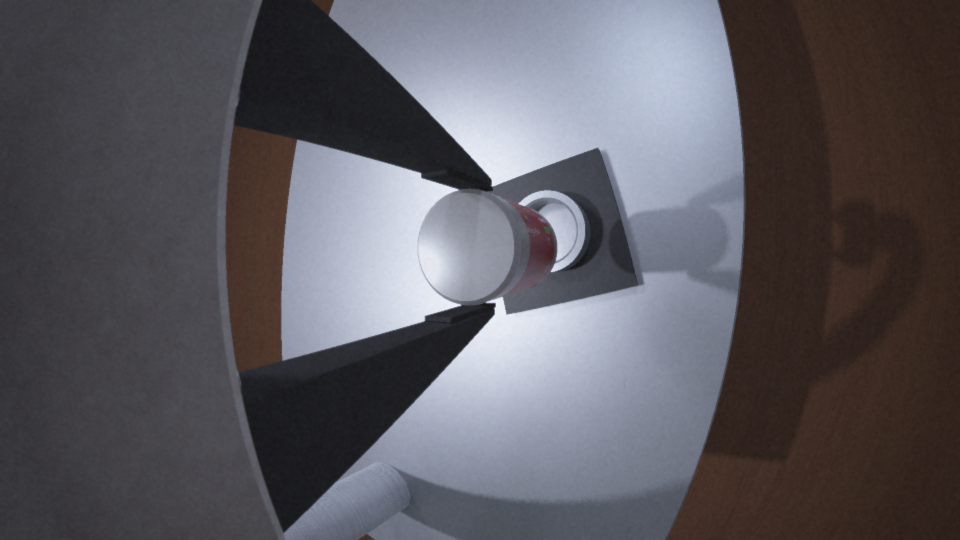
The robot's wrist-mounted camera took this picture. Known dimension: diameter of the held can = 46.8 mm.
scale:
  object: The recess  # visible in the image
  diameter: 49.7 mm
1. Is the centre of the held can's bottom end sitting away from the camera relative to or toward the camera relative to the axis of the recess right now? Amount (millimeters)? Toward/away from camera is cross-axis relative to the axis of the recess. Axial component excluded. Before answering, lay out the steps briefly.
Leading end at (518, 248), recess at (545, 231)
Gap along the axis ≈ 77.1 mm
Pushed straight in, it lands at (558, 254)
Its miss has a component of 18.3 px toward the camera
Scale that way ≈ 1.22 px/mm
Offset = 18.3 / 1.22 = 15.0 mm
Answer: toward, 15.0 mm
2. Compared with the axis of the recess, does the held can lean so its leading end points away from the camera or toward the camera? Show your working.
Leading end at (518, 248)
50 mm back along its center line: (479, 247)
If it were straight, that would be at (471, 241)
The difference has a component of 9.0 px toward the camera
At about 1.97 px/mm, that's 9.0 / 1.97 = 4.6 mm
Its rear end leans asin(4.6 / 50) = 5° that way, so its leading end points away from the camera
Answer: away
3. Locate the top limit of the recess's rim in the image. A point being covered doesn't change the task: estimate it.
(551, 200)
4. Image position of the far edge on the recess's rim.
(516, 225)
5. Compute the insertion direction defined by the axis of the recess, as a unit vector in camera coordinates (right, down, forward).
[0.50, 0.00, 0.87]
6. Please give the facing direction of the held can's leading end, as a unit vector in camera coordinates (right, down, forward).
[0.43, -0.05, 0.90]
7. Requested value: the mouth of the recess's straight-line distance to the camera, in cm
27.4 cm
